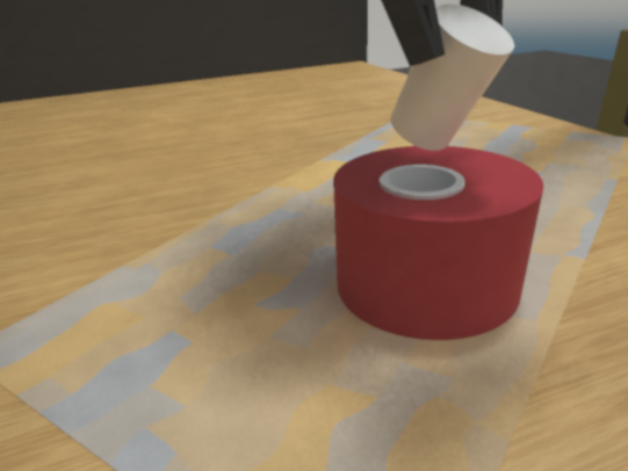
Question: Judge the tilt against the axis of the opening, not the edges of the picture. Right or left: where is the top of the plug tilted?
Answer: right

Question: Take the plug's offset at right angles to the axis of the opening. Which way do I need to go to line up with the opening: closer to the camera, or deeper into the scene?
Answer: Closer to the camera.

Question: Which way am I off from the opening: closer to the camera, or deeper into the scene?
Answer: Deeper into the scene.

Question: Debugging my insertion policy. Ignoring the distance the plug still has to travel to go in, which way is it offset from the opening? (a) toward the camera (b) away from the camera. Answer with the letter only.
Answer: b

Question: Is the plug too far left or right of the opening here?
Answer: left

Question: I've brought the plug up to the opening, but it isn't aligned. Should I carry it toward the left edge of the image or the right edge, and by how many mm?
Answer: The right edge, 2 mm

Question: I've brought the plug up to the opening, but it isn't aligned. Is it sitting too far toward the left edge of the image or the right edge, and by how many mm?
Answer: The left edge, 2 mm

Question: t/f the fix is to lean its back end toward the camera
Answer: false
